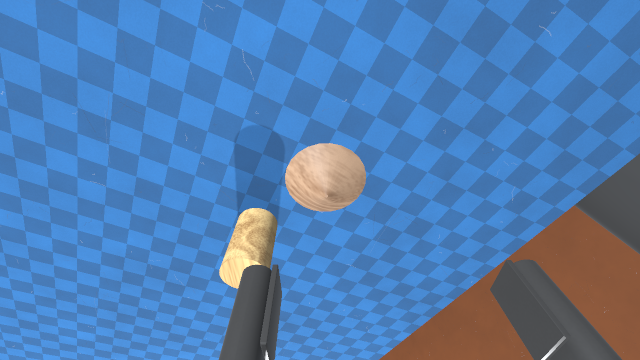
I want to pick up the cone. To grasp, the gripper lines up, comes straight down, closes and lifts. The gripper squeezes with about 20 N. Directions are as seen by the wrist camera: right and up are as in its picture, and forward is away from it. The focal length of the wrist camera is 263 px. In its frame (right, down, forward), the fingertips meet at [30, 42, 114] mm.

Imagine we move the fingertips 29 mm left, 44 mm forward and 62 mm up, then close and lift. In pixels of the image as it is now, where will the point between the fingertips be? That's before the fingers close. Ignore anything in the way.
[322, 146]

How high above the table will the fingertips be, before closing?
15 mm

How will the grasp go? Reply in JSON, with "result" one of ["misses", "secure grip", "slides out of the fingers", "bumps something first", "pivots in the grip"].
{"result": "misses"}
